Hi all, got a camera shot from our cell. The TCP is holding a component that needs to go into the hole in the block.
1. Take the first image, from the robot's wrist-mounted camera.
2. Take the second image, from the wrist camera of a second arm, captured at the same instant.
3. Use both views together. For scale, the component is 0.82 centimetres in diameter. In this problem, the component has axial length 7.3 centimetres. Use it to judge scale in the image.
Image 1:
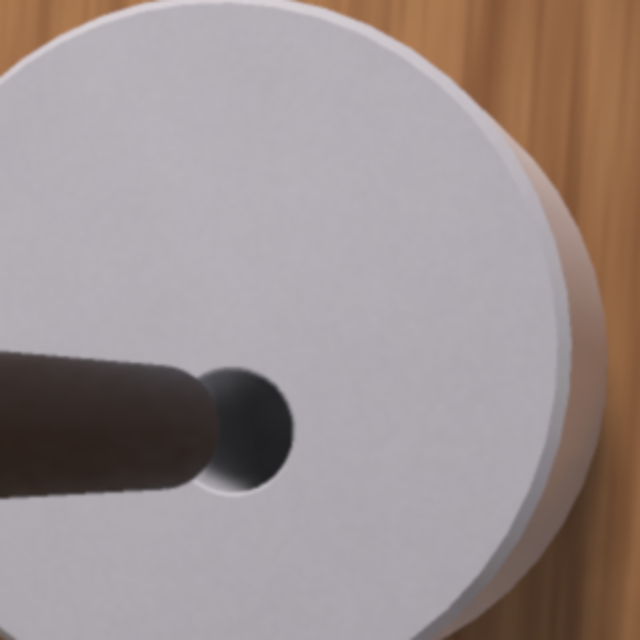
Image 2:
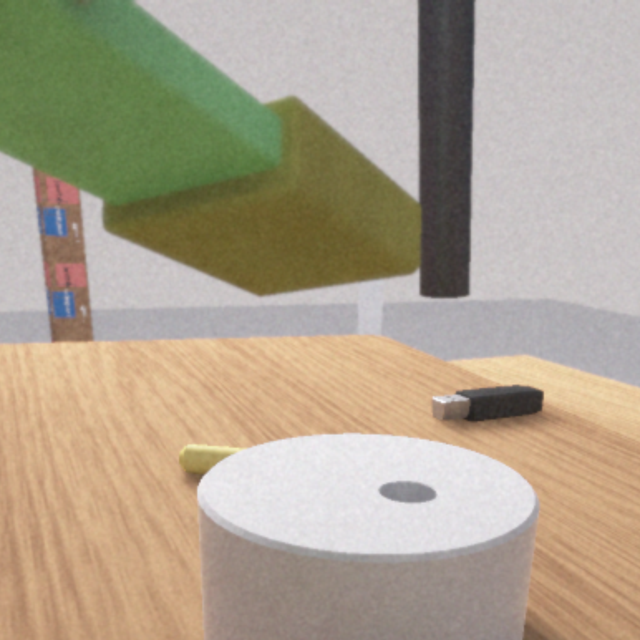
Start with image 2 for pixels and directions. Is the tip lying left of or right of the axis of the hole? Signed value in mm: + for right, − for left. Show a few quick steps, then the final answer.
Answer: Tip at (444, 294), hole at (408, 491)
Gap along the axis ≈ 33.8 mm
Pushed straight in, it lands at (430, 487)
Its miss has a component of 21.5 px right
Scale that way ≈ 5.62 px/mm
Offset = 21.5 / 5.62 = 3.8 mm
Final answer: 3.8
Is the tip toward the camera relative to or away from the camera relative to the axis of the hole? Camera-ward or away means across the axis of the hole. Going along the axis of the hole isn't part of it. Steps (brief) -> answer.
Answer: Image 2: tip at (444, 294), hole at (408, 491)
Image 1: tip at (160, 427), hole at (231, 431)
Let g be the gap along the axis, d the offset away from image 2's camera, and s the offset to the right in image 2
s ≈ 3.8 mm
In image 2 it looks 32.5 mm out along the axis: 0.93 g + 0.36 d - 0.01 s = 32.5
In image 1 it looks -0.2 mm across the axis (down is positive): -0.83 d + 0.56 s = -0.2
Solving: g = 33.9 mm, d = 2.8 mm
Final answer: Away
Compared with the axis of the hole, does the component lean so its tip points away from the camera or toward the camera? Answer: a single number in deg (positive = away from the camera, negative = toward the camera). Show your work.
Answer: If it were straight, the component would be seen about 84° from end-on
It's seen about 81° from end-on
Its back end leans 84 - 81 = 3° toward the camera, so its tip points away from the camera
Final answer: 3
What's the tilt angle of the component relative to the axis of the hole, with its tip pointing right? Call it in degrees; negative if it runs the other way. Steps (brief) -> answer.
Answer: Tip at (444, 294)
30 mm back along its center line: (445, 86)
If it were straight, that would be at (459, 88)
The difference has a component of 14.1 px left
At about 6.74 px/mm, that's 14.1 / 6.74 = 2.1 mm
Its back end leans asin(2.1 / 30) = 4° that way, so its tip points right
Final answer: 4
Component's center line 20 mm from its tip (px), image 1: (23, 425)
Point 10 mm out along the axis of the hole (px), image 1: (196, 431)
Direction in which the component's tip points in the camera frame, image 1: [0.52, 0.04, 0.86]
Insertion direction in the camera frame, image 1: [0.45, 0.03, 0.89]
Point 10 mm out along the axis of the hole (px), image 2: (411, 437)
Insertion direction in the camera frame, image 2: [-0.06, 0.93, 0.36]
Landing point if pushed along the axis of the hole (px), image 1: (288, 428)
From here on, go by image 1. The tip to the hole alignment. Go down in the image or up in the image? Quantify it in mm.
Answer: Down, 0.3 mm
